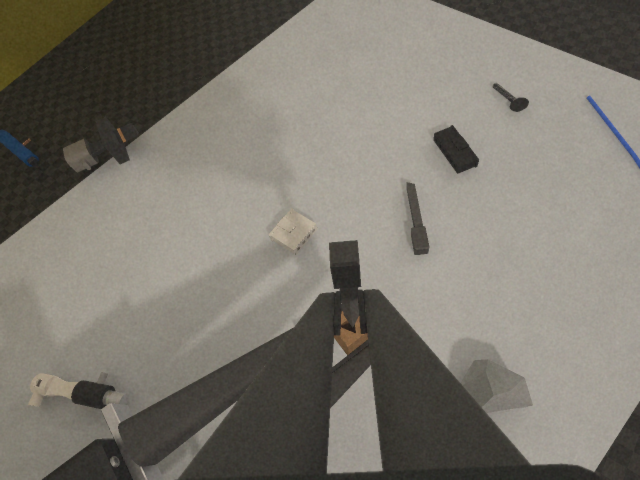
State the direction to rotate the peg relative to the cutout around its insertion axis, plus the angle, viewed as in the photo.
counterclockwise, 34°
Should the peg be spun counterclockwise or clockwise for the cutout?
Counterclockwise
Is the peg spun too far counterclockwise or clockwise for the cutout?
Clockwise
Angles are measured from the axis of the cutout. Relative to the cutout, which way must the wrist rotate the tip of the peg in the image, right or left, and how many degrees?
Left, 2 degrees
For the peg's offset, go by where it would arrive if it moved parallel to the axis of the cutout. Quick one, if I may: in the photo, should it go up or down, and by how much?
Down, 0.8 mm
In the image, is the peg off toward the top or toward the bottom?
Top
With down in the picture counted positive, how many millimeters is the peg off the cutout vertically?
-0.8 mm
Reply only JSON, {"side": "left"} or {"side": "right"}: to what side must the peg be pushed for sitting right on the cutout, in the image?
{"side": "left"}
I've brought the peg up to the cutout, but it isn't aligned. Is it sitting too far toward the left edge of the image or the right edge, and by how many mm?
The right edge, 1.4 mm
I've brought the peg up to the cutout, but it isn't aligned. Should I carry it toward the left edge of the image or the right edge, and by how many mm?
The left edge, 1.4 mm
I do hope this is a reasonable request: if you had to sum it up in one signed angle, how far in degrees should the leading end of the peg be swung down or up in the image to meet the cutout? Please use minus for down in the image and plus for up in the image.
+7°
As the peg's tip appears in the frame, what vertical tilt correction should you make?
Tip tilted up
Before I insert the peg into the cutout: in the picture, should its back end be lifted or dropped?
Dropped
